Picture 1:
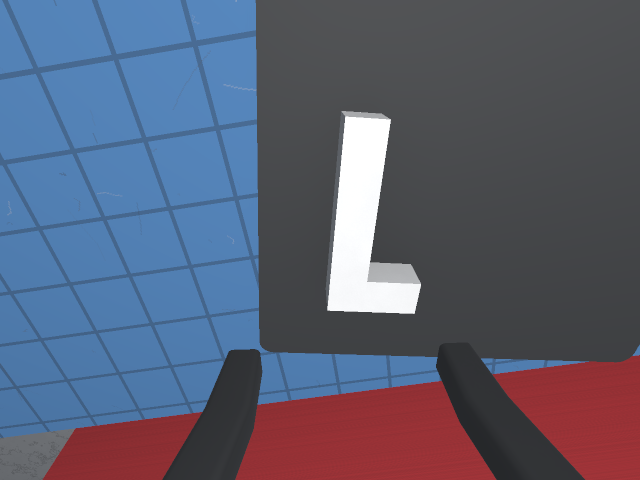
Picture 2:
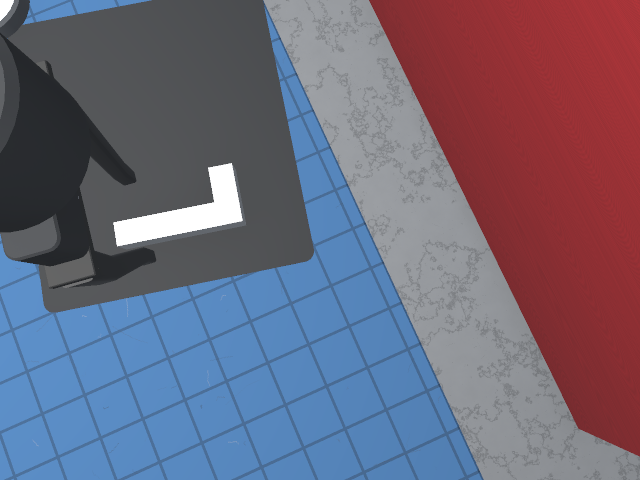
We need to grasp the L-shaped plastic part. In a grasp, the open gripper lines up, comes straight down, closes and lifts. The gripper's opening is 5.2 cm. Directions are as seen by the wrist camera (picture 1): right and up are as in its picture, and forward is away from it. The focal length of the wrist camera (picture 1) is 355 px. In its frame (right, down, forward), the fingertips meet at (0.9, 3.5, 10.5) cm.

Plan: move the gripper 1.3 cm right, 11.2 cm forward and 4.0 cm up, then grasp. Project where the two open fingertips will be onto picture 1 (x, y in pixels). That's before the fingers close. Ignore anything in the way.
(312, 232) and (397, 230)

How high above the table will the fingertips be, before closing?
1.3 cm

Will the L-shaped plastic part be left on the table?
No

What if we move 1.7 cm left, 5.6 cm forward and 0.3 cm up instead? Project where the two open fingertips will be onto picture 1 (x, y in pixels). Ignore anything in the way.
(244, 314) and (359, 310)

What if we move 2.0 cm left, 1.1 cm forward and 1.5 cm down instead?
(204, 398) and (363, 393)

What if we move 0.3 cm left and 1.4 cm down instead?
(250, 410) and (426, 404)

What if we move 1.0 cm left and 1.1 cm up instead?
(227, 326) and (403, 321)

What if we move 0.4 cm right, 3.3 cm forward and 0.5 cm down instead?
(285, 345) and (419, 341)

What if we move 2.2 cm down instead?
(261, 438) and (437, 432)

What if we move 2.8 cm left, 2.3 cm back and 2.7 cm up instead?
(124, 277) and (351, 271)

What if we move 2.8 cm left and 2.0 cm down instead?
(166, 430) and (343, 424)
